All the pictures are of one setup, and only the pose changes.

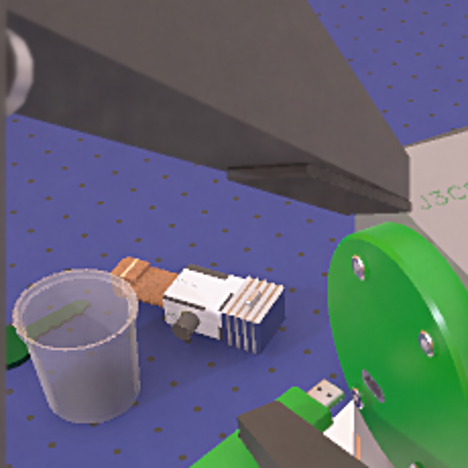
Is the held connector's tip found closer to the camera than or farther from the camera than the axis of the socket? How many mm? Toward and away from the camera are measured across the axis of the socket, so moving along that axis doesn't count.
2.9 mm farther
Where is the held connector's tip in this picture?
[334, 387]
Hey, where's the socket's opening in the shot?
[373, 386]
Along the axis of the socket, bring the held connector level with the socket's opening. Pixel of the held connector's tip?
[364, 375]
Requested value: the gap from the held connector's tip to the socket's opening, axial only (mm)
8.6

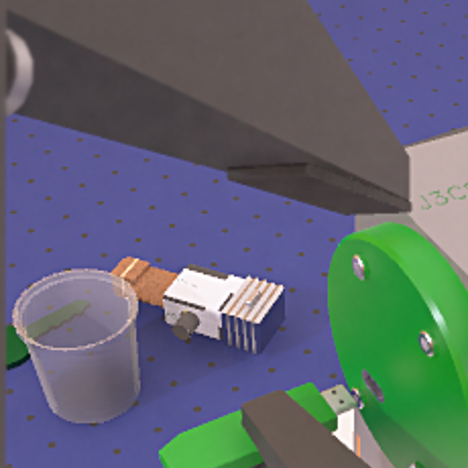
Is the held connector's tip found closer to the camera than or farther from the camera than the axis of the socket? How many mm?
0.0 mm
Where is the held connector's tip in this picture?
[349, 395]
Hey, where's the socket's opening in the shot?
[373, 386]
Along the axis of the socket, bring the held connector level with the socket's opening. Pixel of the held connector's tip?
[373, 386]
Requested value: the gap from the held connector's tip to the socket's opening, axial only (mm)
6.9

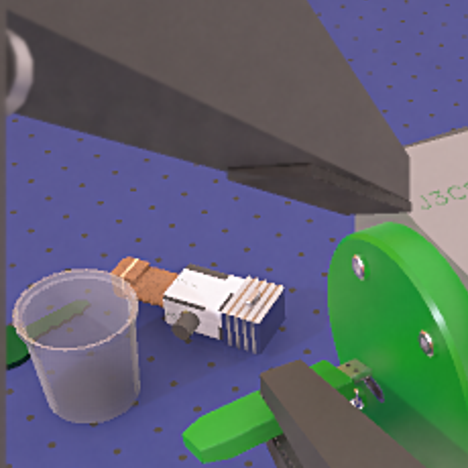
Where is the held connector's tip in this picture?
[363, 366]
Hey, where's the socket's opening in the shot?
[373, 386]
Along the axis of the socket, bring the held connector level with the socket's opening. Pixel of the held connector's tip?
[365, 366]
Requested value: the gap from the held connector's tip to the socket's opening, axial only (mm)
0.4

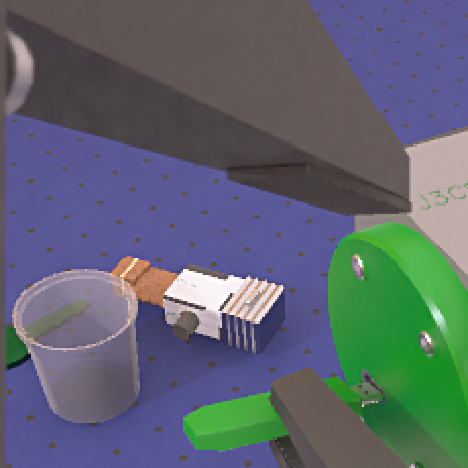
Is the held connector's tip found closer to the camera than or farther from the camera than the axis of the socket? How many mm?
1.3 mm closer
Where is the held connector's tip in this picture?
[375, 390]
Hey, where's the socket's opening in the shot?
[373, 386]
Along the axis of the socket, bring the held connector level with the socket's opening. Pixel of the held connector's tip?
[376, 390]
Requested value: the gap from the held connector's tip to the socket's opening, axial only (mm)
0.4

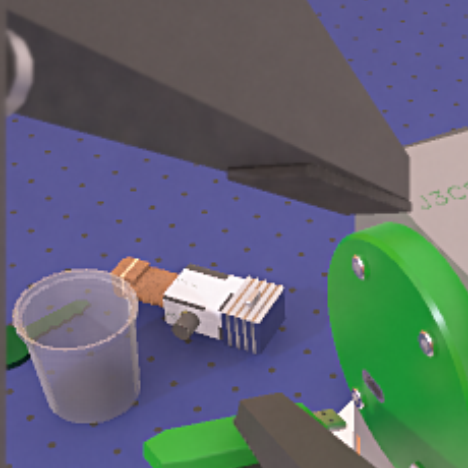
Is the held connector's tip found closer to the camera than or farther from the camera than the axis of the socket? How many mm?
2.8 mm closer
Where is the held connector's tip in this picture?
[338, 418]
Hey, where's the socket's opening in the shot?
[373, 386]
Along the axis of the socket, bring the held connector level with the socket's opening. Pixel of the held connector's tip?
[383, 400]
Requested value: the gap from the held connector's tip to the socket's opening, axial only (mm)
12.7

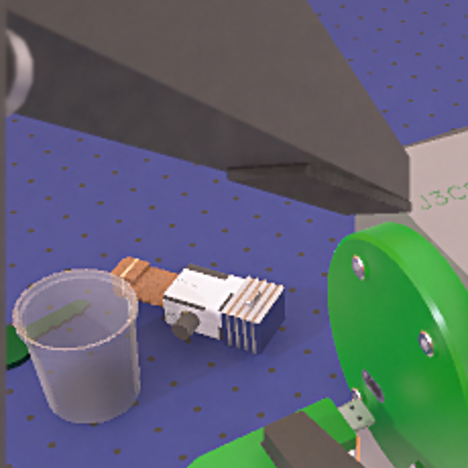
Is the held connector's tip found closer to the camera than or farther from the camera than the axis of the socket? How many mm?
4.2 mm closer
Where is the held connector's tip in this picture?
[367, 410]
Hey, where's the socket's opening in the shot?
[373, 386]
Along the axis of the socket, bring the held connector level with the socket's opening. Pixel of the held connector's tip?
[386, 402]
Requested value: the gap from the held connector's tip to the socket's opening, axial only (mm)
5.5

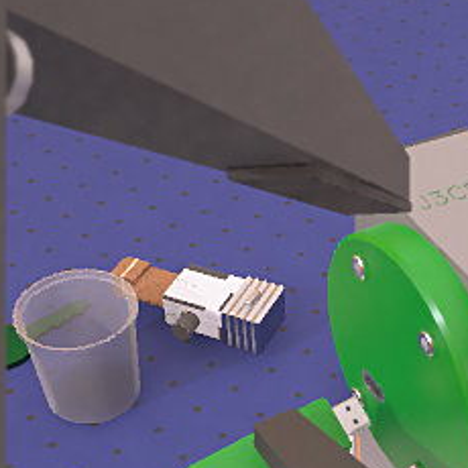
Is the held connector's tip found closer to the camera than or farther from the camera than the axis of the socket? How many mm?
10.4 mm closer
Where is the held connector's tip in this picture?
[363, 410]
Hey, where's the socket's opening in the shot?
[373, 386]
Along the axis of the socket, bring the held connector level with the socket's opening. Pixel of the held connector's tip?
[394, 397]
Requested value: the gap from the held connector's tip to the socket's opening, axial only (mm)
8.7

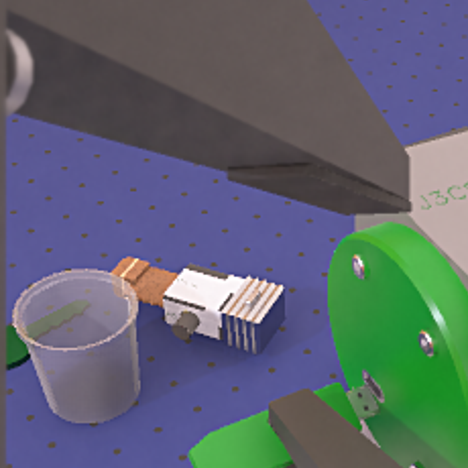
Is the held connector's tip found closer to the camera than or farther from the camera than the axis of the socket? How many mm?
2.9 mm farther
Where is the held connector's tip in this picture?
[373, 398]
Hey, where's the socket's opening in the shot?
[373, 386]
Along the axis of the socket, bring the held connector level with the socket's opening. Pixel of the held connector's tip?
[373, 398]
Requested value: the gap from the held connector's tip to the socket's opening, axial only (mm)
0.2
